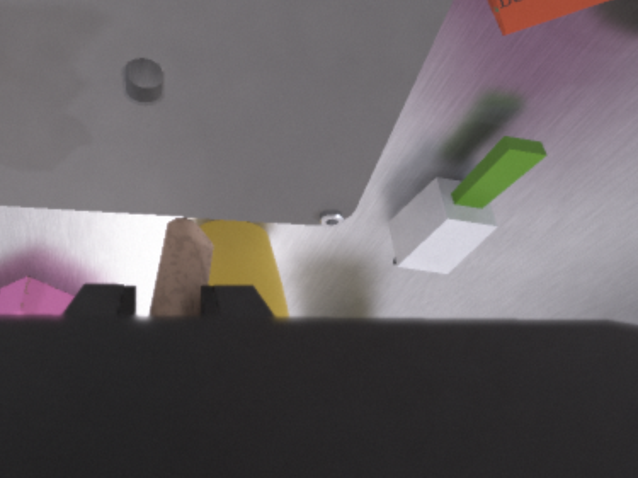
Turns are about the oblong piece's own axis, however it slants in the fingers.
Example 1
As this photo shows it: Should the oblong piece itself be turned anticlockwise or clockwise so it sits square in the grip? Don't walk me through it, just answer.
Clockwise
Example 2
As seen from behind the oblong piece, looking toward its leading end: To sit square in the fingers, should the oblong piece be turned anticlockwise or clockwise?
Clockwise
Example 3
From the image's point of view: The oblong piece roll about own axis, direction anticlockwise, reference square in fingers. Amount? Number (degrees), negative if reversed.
+27.2
